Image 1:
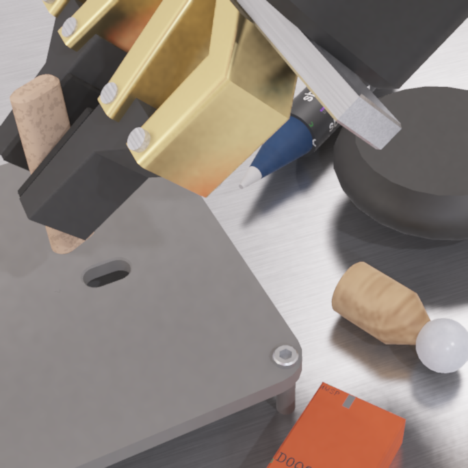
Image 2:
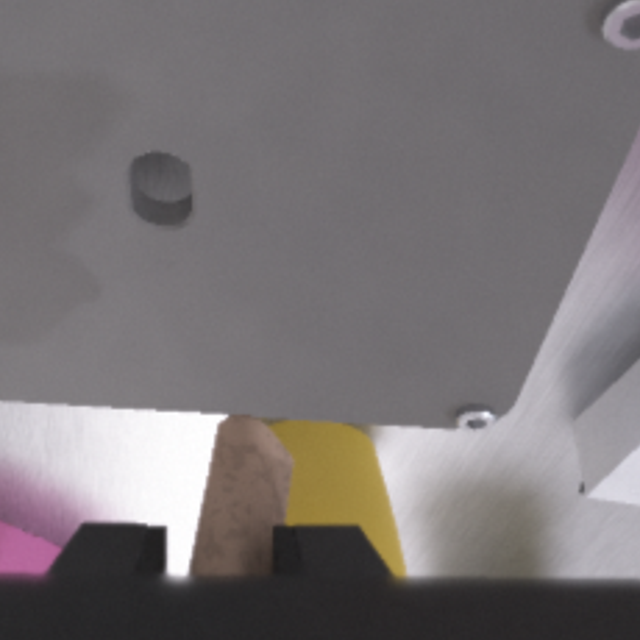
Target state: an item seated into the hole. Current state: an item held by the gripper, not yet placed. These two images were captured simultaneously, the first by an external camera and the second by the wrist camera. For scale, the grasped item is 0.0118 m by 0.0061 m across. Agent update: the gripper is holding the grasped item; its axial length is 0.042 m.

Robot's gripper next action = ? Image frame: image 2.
Tilt the item's tail end 6° right, pivoting on its tip. Twist it 27° clockwise, as seen from its tail end. Shift the item 13.9 mm left and 7.9 mm closer to the camera. Then push it straight in.
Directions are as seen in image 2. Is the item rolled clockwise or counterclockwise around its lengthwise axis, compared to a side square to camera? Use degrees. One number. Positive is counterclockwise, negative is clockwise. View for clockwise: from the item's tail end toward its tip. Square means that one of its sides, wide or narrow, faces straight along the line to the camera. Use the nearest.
30
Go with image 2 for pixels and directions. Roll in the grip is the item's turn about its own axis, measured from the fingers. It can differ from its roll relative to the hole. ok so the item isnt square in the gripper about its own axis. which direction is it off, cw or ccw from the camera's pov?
ccw
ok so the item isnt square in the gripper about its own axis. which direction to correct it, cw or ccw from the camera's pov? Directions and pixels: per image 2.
cw
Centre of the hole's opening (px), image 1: (106, 272)
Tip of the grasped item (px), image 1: (73, 241)
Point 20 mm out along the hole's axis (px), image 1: (95, 219)
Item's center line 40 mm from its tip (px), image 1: (36, 94)
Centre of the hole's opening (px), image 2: (160, 193)
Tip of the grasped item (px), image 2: (256, 438)
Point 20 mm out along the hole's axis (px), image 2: (140, 326)
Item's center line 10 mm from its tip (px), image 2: (242, 523)
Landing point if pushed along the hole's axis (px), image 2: (266, 245)
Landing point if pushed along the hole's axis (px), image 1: (92, 317)
